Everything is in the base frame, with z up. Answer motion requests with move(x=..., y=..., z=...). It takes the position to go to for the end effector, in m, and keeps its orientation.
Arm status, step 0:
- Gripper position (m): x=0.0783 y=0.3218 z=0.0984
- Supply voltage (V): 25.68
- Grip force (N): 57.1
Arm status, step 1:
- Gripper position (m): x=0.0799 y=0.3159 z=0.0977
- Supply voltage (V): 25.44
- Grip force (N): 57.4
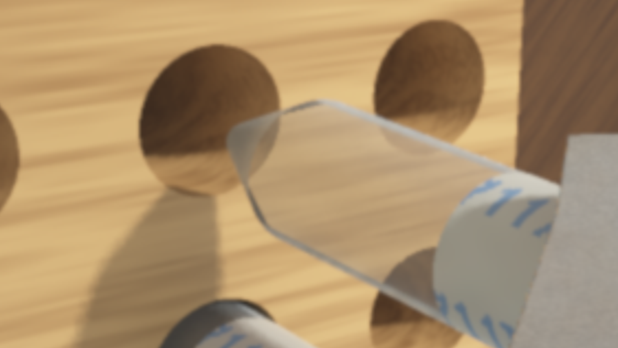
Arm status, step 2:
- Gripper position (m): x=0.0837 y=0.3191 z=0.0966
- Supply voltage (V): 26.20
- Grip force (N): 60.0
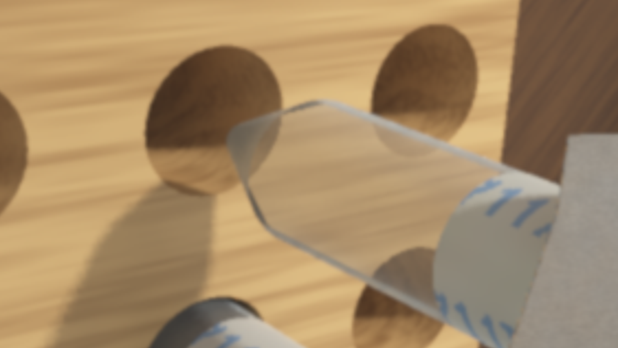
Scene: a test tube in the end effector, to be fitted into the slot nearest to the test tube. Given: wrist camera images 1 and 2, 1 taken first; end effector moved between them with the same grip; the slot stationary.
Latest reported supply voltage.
26.20 V

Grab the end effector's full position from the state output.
x=0.0837 y=0.3191 z=0.0966
